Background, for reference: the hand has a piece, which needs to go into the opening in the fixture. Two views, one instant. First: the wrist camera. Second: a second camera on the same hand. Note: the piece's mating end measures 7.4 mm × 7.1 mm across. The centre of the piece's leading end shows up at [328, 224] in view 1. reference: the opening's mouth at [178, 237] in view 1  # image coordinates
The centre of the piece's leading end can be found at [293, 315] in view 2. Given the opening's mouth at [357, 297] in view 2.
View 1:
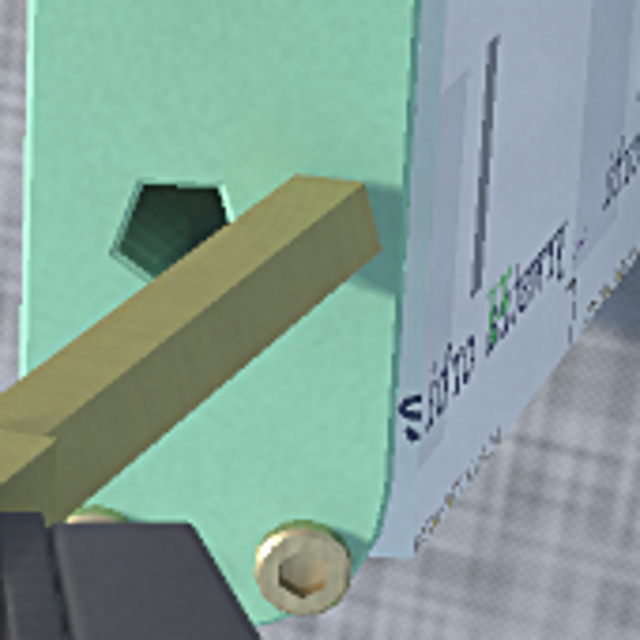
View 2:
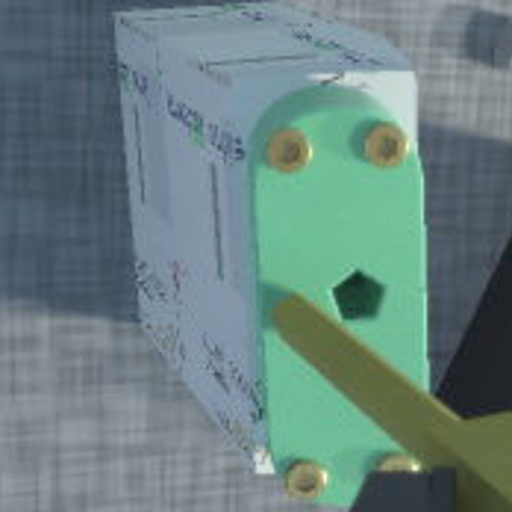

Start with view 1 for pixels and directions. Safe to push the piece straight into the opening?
No. Tilt the piece's tail end 16° to the right, pivoting on its leading end. Move the piece 9.3 mm to the left and 3.1 mm away from the viewer. Then push it straight in.
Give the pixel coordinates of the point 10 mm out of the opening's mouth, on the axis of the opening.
[166, 284]
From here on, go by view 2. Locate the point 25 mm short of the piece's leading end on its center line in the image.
[356, 368]
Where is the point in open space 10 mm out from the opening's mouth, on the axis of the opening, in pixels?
[364, 318]
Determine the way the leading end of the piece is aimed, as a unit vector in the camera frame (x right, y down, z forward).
[-0.41, -0.33, 0.85]
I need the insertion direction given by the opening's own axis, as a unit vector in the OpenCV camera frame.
[-0.14, -0.35, 0.93]
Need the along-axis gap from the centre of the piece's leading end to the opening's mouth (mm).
1.1 mm
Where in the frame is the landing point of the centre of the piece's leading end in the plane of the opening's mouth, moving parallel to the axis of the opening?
[293, 313]
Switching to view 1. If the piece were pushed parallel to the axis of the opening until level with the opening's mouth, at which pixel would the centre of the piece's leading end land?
[329, 219]
